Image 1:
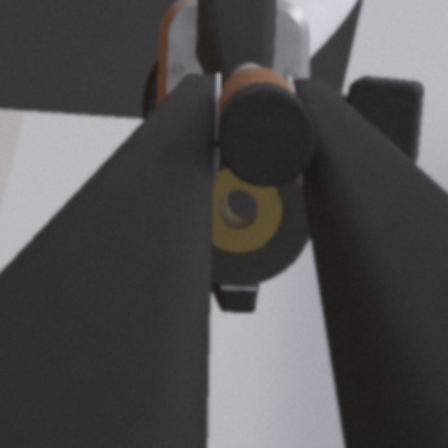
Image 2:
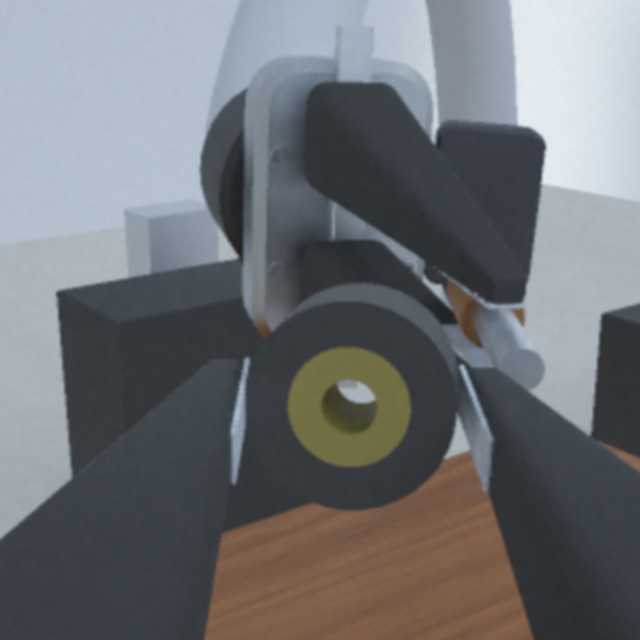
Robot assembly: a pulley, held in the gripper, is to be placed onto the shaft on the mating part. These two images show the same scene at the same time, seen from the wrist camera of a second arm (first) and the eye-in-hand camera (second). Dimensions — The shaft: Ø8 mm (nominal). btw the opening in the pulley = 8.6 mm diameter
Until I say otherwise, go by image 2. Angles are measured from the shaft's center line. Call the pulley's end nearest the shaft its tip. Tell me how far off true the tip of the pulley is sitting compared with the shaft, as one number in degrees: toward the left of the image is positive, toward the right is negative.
-5°
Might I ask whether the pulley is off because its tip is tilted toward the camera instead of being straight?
No
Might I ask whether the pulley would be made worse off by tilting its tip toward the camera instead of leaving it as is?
No
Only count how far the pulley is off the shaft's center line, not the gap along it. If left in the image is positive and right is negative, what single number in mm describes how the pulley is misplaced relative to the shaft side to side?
+26.3 mm
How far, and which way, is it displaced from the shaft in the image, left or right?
26.3 mm left
